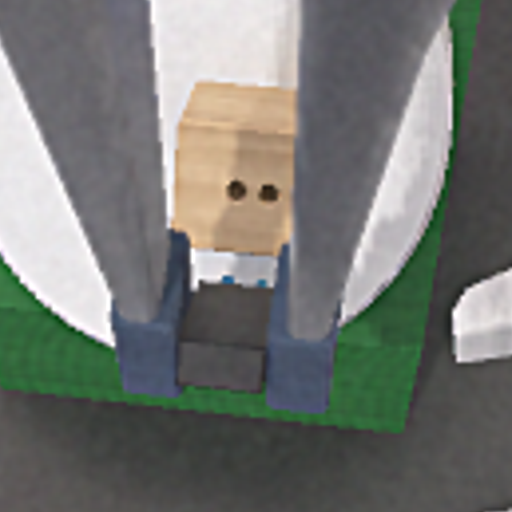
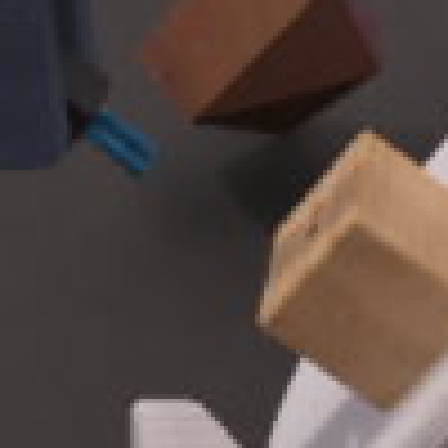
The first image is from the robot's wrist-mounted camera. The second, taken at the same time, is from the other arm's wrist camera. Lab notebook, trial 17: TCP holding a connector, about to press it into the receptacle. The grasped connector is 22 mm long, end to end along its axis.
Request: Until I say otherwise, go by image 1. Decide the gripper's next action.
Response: Swing the connector's back end 4° to the far side, pivoting on its leading end. Move the connector 1.6 mm left and 3.6 mm to the near side. Then guide it straight in.
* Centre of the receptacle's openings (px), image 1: (252, 193)
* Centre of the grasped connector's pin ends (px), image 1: (244, 283)
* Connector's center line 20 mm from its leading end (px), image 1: (223, 358)
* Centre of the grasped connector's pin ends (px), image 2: (147, 164)
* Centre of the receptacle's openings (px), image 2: (312, 224)
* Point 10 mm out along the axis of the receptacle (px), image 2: (216, 157)
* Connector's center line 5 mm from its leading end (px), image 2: (101, 128)
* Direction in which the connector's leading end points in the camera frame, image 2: [0.78, 0.62, 0.07]
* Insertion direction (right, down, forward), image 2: [0.82, 0.58, 0.05]
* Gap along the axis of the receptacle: 14.4 mm
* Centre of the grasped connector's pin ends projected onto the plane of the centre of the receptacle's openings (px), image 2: (284, 260)
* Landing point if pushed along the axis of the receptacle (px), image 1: (258, 229)

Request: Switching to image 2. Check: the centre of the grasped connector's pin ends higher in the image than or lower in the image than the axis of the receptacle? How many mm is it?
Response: Lower, 3.9 mm
